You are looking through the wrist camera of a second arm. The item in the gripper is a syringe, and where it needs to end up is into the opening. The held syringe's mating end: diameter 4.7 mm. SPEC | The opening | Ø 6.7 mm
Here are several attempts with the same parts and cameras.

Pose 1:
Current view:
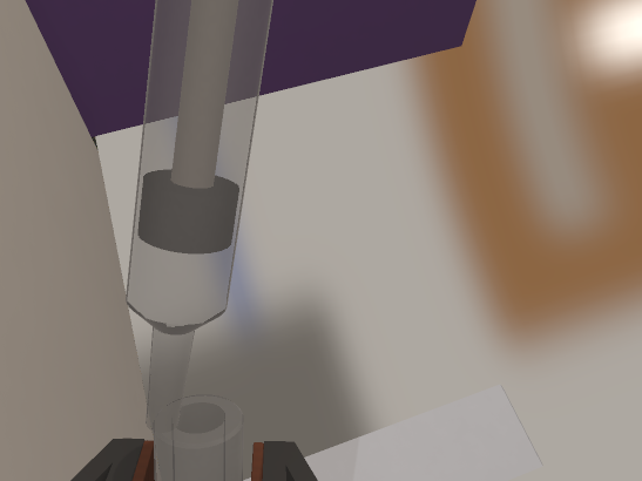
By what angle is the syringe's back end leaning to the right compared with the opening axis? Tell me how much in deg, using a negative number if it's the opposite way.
7
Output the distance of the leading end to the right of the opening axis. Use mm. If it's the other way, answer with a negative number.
-4.4
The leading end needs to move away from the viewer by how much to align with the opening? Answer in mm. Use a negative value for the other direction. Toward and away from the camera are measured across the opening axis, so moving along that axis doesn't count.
3.5
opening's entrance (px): [198, 417]
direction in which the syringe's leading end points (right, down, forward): [-0.17, 0.95, 0.26]

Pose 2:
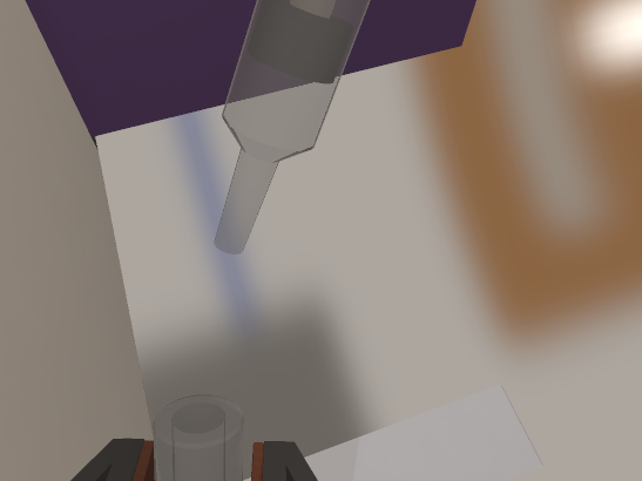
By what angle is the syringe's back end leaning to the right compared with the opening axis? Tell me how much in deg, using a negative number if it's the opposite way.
16
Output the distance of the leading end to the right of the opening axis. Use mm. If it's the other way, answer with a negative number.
3.7
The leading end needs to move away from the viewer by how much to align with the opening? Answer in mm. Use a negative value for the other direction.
-2.7
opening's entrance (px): [198, 417]
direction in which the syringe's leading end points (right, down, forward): [-0.34, 0.86, 0.38]

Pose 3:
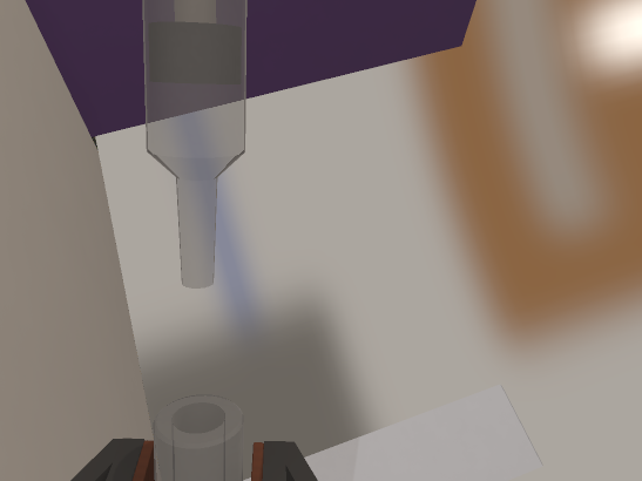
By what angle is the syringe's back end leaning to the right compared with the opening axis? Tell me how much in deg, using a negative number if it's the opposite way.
0
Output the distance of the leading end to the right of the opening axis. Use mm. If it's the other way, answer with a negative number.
0.0
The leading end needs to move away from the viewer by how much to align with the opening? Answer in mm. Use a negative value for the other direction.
0.0
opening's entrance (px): [198, 417]
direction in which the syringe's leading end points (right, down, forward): [-0.03, 0.98, 0.21]
